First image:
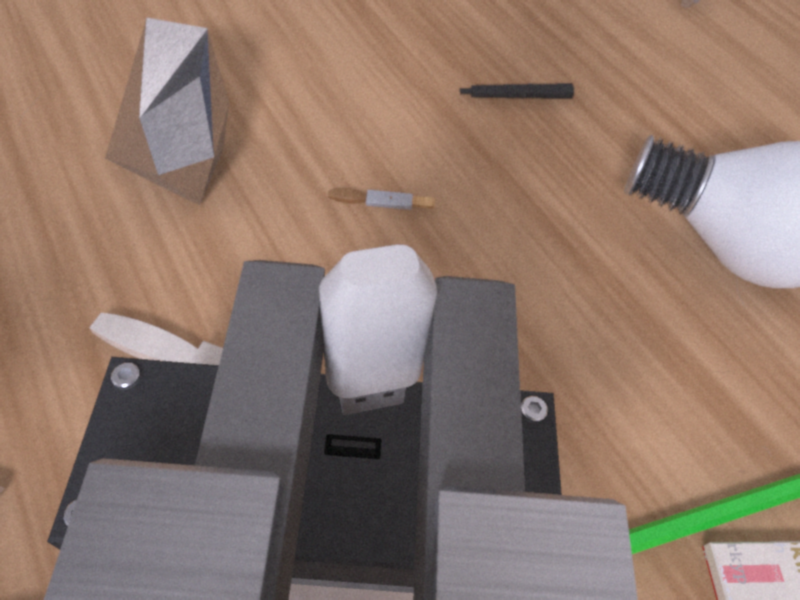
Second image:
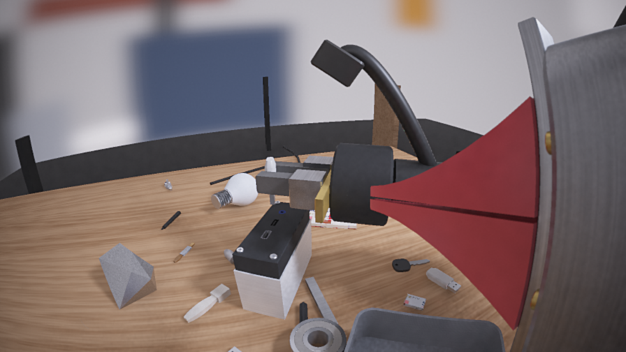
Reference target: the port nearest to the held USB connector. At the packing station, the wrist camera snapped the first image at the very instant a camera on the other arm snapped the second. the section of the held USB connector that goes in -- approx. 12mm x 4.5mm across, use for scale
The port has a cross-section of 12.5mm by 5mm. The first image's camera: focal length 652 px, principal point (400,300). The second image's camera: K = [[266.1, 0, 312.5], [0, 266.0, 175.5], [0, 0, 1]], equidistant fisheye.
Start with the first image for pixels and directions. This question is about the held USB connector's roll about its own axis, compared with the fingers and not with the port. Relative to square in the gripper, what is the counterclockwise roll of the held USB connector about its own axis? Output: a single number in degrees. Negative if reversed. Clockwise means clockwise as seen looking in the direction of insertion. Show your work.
Across its lower end, its midline runs from (340,405) to (401,393)
Square in the fingers, that would run from (340,396) to (402,401)
So it's rolled about 17° counterclockwise
Final answer: +17

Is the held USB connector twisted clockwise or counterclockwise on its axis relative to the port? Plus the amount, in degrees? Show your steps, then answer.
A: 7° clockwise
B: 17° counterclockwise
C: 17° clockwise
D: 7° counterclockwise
Across its lower end, its midline runs from (340,405) to (401,393)
Matched to the port, that would run from (340,396) to (402,401)
So it's rolled about 17° counterclockwise
Final answer: B

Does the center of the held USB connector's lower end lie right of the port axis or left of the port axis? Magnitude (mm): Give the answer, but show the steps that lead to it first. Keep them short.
Lower end at (371,399), port at (353,446)
Gap along the axis ≈ 21.6 mm
Pushed straight in, it lands at (368,440)
Its miss has a component of 15.3 px right
Scale that way ≈ 4.53 px/mm
Offset = 15.3 / 4.53 = 3.4 mm
Final answer: Right, 3.4 mm

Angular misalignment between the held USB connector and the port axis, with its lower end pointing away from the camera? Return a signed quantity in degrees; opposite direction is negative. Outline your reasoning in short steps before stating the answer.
If it were straight, the held USB connector would be seen about 25° from end-on
It's seen about 25° from end-on
Its top leans 25 - 25 = 0°
Final answer: 0

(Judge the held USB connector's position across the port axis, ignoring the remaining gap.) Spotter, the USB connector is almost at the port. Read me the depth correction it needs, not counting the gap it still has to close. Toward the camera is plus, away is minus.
+1.5 mm

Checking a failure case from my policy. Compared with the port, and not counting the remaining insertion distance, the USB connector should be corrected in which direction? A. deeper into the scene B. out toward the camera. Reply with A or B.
B

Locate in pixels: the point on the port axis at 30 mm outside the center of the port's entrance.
(353,386)

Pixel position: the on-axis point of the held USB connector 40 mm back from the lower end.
(379,281)

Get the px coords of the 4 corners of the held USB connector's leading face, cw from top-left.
(338,394), (398,383), (403,403), (343,416)

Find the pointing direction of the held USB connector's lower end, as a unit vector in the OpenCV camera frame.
[-0.06, 0.55, 0.83]

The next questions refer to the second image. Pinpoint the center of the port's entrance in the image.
(274,222)

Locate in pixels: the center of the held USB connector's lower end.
(272,201)

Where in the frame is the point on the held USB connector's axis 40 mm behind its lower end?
(270,163)

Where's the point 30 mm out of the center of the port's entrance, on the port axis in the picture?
(272,195)

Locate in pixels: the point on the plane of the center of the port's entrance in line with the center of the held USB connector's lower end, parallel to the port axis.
(274,220)
